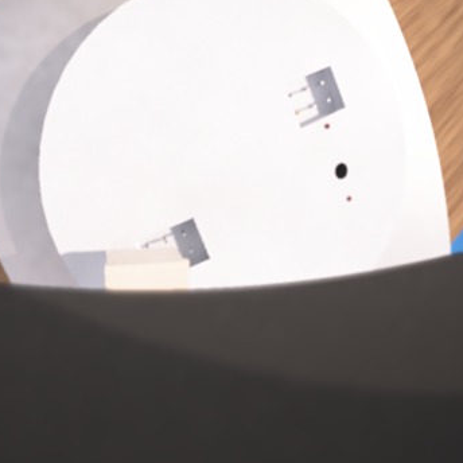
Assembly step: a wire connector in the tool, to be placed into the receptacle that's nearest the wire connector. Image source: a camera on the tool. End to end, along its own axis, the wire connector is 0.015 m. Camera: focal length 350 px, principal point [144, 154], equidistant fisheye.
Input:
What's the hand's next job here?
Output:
Swing the wire connector's rear end 7° left and 2° to the far side, pivoting on its leading end. Turn it 22° counterclockwise, as seen from its rear end. Shift the wire connector 10.3 mm right and 2.3 mm to the near side. Then slide it straight in.
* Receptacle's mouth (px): [173, 250]
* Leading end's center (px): [141, 272]
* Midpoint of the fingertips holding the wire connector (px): [148, 297]
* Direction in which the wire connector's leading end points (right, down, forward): [-0.13, 0.00, 0.99]
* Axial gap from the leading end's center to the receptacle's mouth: 7.8 mm
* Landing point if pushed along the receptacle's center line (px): [140, 262]
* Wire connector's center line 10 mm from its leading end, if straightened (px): [141, 287]
